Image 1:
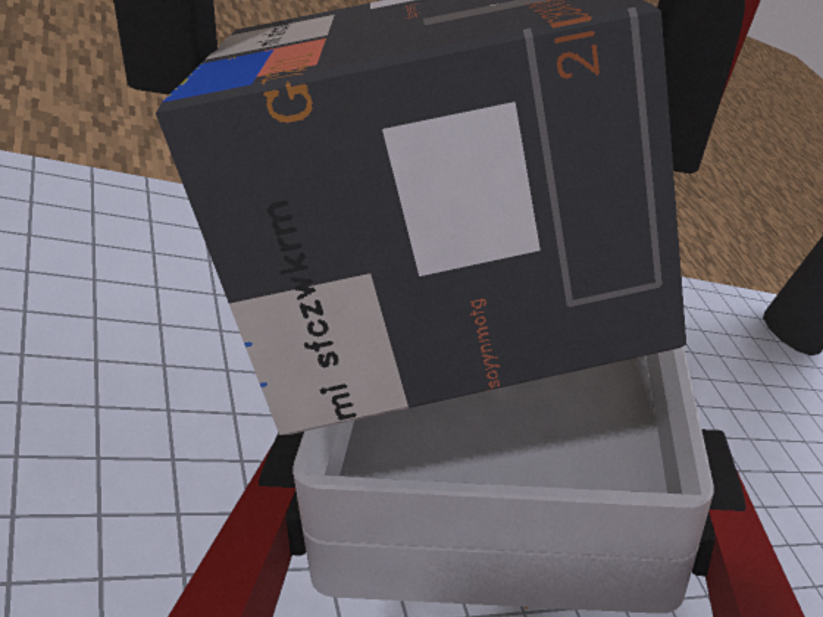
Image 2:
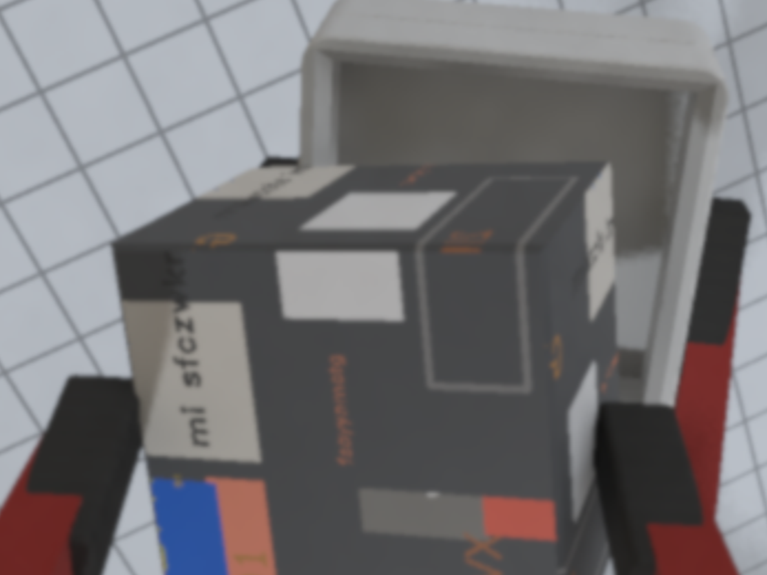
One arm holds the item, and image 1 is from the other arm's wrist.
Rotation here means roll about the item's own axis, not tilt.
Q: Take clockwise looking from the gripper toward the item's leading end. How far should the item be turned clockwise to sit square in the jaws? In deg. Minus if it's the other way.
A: 9
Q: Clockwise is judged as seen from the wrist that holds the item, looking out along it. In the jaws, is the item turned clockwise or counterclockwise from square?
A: counterclockwise
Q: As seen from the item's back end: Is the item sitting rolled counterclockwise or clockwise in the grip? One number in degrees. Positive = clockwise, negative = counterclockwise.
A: -9
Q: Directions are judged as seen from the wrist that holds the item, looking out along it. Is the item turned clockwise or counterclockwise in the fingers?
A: counterclockwise
